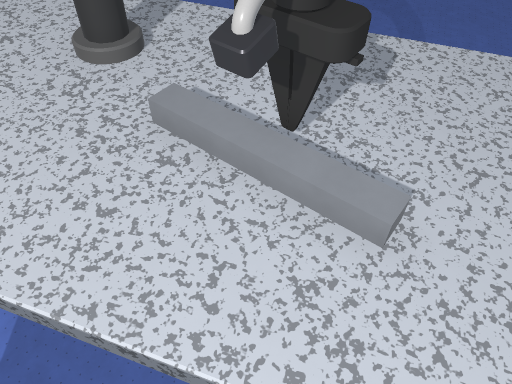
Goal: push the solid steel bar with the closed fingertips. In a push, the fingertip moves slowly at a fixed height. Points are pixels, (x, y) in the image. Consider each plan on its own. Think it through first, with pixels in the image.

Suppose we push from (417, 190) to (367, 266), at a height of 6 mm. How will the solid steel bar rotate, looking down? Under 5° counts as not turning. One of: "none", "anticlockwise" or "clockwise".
Center of mass: (263, 154)
Looking along the push, its line passes 133 mm left of the center of mass.
Pushing on the left turns it clockwise.
Answer: clockwise

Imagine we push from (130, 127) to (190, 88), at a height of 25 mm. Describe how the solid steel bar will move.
Center of mass: (263, 154)
Looking along the push, its line passes 118 mm left of the center of mass.
Pushing on the left turns it clockwise.
Answer: It slides, and turns clockwise by about 15° (seen from above).

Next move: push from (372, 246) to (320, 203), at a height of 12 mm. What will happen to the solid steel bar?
Center of mass: (263, 154)
The line of the push goes through the center of mass.
That leaves almost no lever to turn it.
Answer: It slides along with almost no turn.

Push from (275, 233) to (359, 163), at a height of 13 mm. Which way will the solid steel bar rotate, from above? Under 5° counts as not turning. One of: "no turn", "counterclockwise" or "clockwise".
Center of mass: (263, 154)
Looking along the push, its line passes 70 mm right of the center of mass.
Pushing on the right turns it counterclockwise.
Answer: counterclockwise

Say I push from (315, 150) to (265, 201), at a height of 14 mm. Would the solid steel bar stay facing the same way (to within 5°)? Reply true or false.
Center of mass: (263, 154)
Looking along the push, its line passes 35 mm left of the center of mass.
Pushing on the left turns it clockwise.
Answer: false
